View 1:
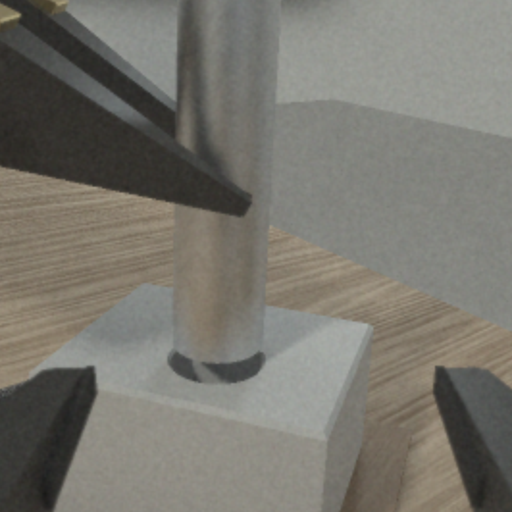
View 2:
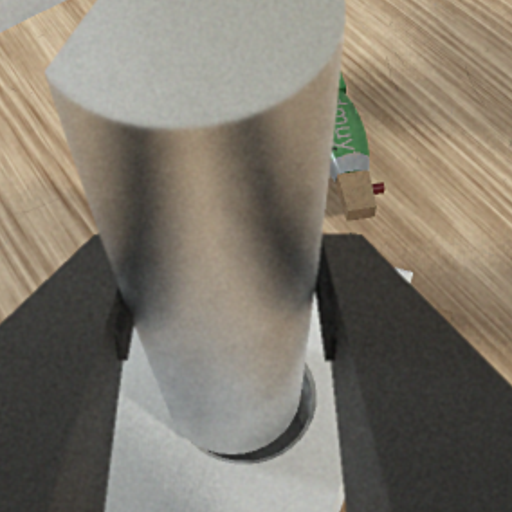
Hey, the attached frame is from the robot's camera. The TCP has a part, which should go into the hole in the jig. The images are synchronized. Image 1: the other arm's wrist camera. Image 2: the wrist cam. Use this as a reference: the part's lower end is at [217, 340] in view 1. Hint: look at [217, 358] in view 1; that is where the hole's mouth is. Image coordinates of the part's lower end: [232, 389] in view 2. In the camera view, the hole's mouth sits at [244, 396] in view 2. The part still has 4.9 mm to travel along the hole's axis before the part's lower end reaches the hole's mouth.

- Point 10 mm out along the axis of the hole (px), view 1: [218, 329]
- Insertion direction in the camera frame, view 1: [-0.06, 0.96, 0.28]
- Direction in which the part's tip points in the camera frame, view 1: [-0.05, 0.96, 0.28]
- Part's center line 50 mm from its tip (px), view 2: [219, 287]
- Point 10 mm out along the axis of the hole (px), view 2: [243, 381]
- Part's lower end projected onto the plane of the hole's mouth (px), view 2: [233, 396]
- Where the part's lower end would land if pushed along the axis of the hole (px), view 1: [217, 354]
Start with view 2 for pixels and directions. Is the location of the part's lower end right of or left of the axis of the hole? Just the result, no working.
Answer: Left
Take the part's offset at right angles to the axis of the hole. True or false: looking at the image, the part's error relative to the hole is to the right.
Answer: False
